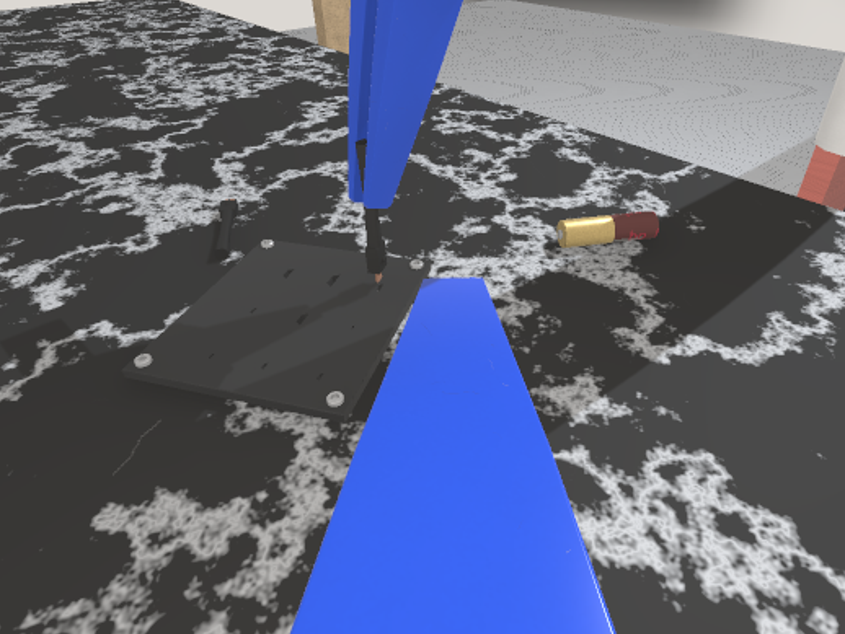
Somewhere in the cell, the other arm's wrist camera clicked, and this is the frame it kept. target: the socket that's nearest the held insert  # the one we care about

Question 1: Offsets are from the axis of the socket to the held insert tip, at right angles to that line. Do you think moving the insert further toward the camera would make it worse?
No
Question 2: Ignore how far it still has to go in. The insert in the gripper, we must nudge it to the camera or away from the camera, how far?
To the camera, 3.3 mm.
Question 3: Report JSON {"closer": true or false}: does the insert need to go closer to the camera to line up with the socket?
{"closer": true}
